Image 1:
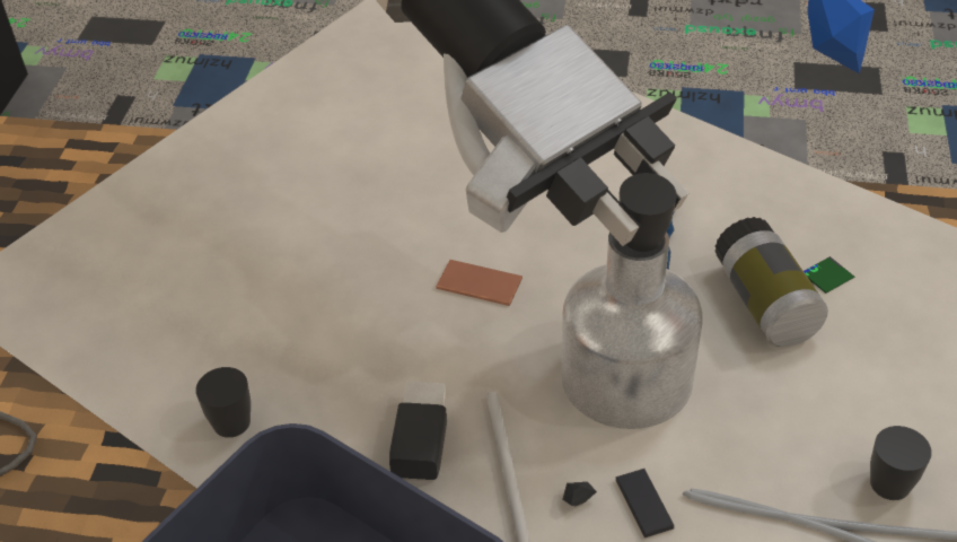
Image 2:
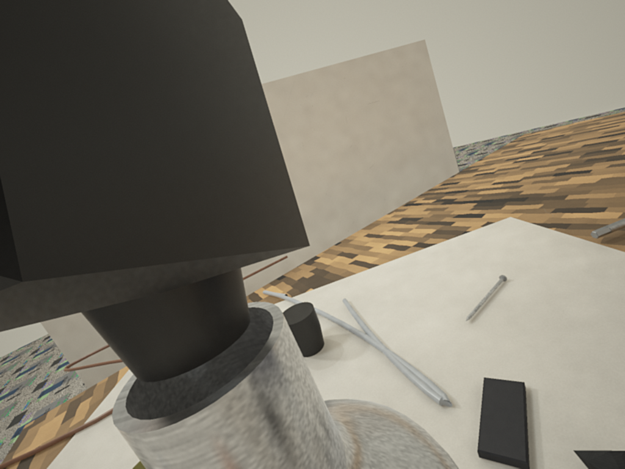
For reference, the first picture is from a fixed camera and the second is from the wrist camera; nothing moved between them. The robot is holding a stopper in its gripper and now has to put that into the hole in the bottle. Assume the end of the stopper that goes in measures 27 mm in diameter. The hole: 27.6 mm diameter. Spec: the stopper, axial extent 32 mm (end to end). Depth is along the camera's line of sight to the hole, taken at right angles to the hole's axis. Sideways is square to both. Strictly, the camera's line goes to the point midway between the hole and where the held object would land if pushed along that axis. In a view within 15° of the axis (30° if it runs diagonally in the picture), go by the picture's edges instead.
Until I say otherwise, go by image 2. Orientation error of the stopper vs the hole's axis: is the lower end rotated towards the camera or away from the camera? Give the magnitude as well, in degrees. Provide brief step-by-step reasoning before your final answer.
If it were straight, the stopper would be seen about 68° from end-on
It's seen about 69° from end-on
Its tail end leans 69 - 68 = 1° away from the camera, so its lower end points towards the camera
=> 1° towards
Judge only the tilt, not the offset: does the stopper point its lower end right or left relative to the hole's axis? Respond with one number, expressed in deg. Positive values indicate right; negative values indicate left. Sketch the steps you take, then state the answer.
Lower end at [196, 340]
10 mm back along its center line: [175, 293]
If it were straight, that would be at [170, 295]
The difference has a component of 5.3 px right
At about 6.21 px/mm, that's 5.3 / 6.21 = 0.9 mm
Its tail end leans asin(0.9 / 10) = 5° that way, so its lower end points left
=> -5
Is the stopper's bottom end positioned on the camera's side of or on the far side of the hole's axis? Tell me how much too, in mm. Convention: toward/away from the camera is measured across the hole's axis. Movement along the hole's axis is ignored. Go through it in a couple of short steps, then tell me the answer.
Image 2: lower end at [196, 340], hole at [204, 351]
Image 1: lower end at [642, 236], hole at [638, 239]
Let g be the gap along the axis, d the offset away from image 2's camera, and s the offset to the right in image 2
s ≈ -0.2 mm
In image 2 it looks 2.6 mm out along the axis: 0.91 g + 0.41 d = 2.6
In image 1 it looks 1.8 mm across the axis (right is positive): 1.0 d + 0.06 s = 1.8
Solving: g = 2.0 mm, d = 1.8 mm
=> 1.8 mm to the far side
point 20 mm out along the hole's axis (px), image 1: [641, 210]
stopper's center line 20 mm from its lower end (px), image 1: [645, 210]
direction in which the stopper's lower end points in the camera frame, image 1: [0.01, 0.64, 0.77]
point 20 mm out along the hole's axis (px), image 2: [150, 256]
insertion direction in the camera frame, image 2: [0.37, 0.90, 0.25]
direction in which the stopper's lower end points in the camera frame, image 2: [0.31, 0.93, 0.19]
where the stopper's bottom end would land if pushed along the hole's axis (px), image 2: [201, 349]
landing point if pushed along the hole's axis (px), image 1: [642, 239]
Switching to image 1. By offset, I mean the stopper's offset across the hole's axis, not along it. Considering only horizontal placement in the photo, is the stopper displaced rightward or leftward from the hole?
It's displaced rightward.
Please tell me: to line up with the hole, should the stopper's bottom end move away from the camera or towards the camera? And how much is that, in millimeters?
0.4 mm towards
